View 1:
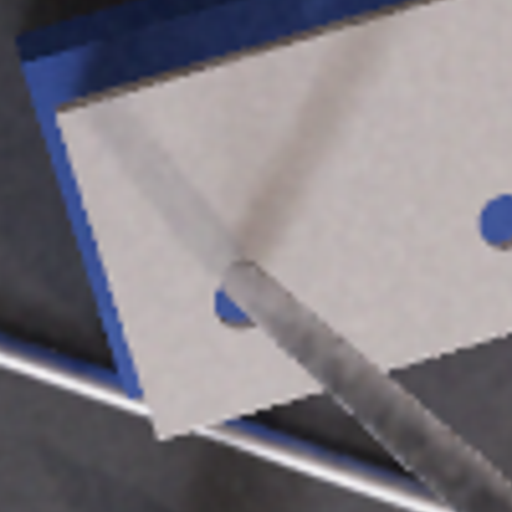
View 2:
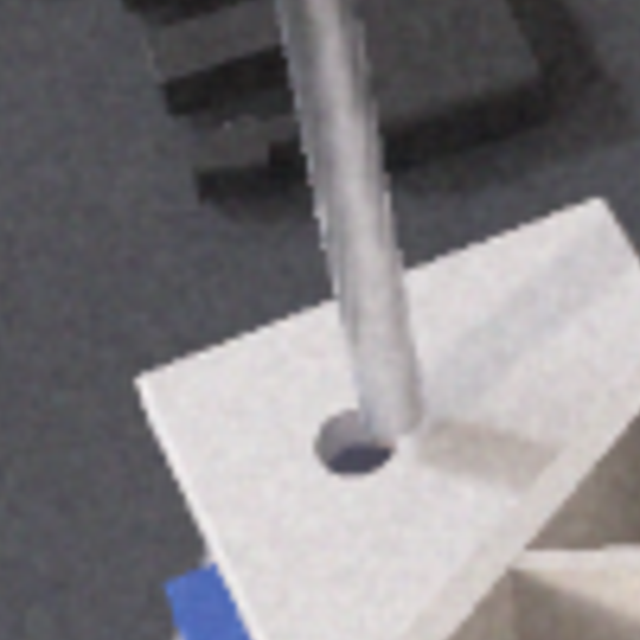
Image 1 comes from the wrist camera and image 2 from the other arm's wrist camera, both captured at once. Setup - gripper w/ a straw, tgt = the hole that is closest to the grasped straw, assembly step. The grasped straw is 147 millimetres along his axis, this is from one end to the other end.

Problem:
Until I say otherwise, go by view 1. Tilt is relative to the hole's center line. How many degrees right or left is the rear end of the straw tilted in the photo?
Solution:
6° right.
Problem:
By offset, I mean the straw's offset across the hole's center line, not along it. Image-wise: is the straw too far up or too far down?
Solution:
Too far up
